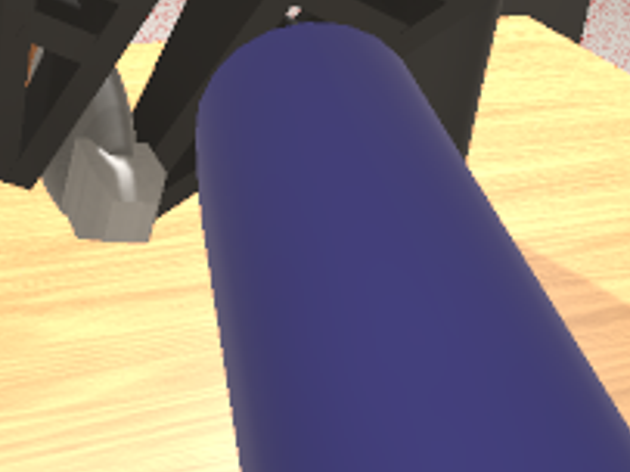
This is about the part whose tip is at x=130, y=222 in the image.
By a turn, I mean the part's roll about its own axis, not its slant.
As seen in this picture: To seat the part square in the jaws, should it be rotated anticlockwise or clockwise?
clockwise

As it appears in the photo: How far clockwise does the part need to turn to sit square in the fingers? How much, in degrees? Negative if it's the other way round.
15.8

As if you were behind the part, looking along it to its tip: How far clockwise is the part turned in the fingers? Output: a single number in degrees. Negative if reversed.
15.8
